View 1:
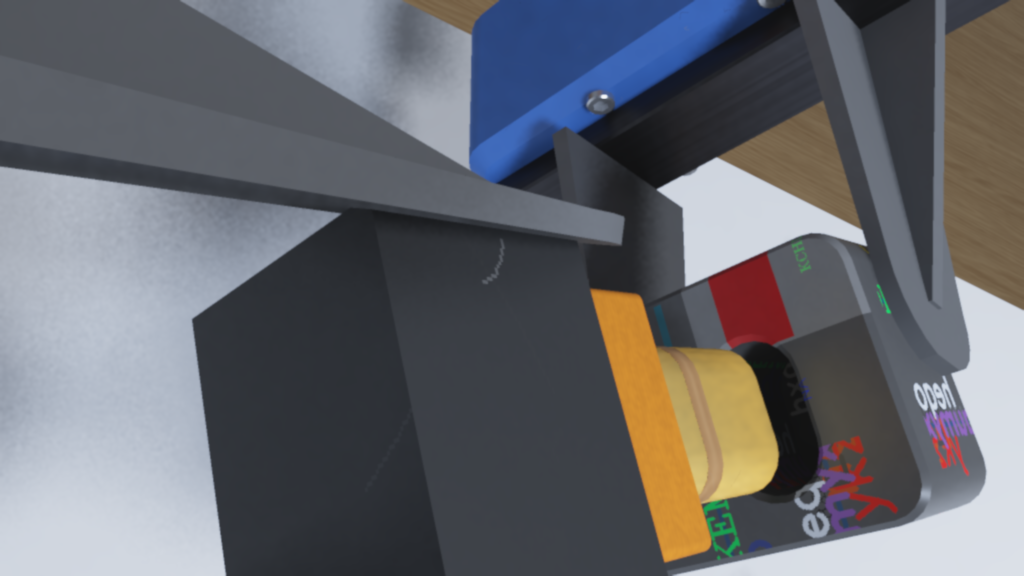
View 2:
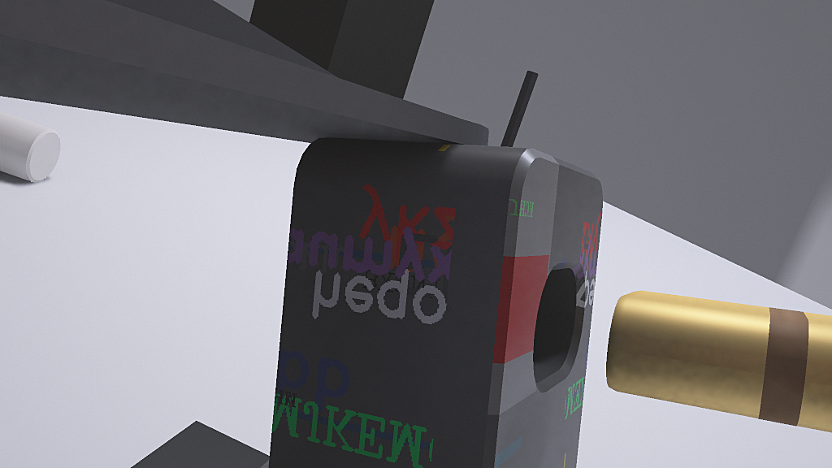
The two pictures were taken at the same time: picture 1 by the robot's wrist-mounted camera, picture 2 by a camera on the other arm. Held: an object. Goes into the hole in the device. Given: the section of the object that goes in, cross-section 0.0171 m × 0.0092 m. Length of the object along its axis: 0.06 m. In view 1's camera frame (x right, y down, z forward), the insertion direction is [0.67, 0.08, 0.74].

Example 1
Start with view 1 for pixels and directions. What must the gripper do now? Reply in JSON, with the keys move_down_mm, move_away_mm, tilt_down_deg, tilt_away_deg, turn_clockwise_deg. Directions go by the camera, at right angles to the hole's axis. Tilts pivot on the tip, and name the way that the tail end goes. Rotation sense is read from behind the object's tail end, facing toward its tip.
{"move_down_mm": -0.1, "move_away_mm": -0.4, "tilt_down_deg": 0, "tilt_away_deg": 0, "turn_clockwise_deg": 0}

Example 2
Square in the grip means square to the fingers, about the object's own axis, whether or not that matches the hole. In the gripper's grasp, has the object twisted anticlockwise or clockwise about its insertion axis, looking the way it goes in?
Anticlockwise

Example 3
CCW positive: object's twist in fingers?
+28°

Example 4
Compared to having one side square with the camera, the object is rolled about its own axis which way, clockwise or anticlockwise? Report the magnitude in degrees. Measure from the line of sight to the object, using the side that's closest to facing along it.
12° anticlockwise
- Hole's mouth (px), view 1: (761, 417)
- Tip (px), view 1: (733, 420)
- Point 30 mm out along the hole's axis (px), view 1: (618, 426)
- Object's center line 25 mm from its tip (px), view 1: (606, 429)
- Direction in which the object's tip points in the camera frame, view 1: [0.67, 0.07, 0.74]
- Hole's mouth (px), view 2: (562, 323)
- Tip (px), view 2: (622, 337)
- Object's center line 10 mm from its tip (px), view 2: (729, 354)
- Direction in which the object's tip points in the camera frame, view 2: [-0.90, -0.11, 0.42]
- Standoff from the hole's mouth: 6.2 mm
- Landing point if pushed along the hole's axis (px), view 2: (561, 327)
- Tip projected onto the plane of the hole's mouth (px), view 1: (758, 418)

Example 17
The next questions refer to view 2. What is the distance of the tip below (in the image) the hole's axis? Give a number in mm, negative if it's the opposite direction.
0.4
